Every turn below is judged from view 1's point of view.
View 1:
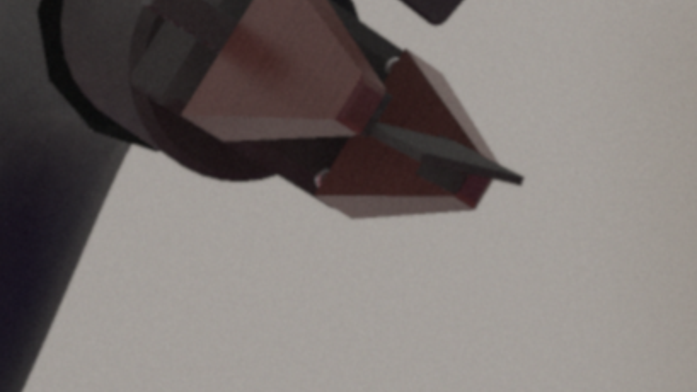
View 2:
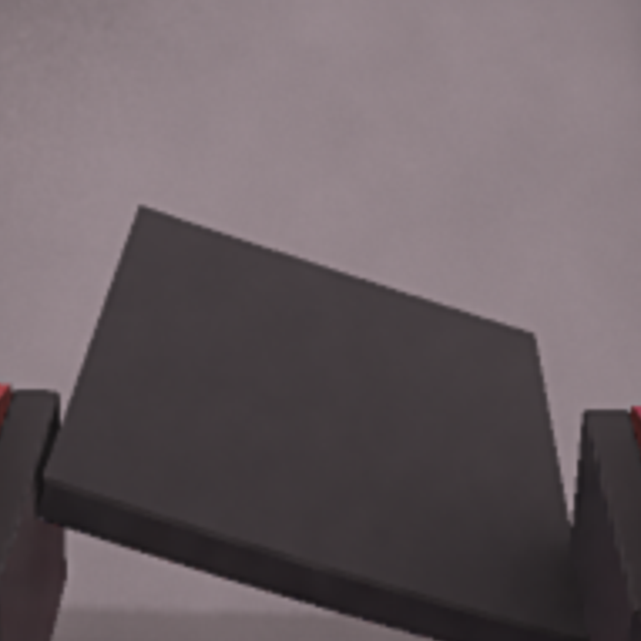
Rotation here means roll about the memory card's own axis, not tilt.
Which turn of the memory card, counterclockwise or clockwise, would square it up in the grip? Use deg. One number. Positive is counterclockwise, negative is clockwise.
-17
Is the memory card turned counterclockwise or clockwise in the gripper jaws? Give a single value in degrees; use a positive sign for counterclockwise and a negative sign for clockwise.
17
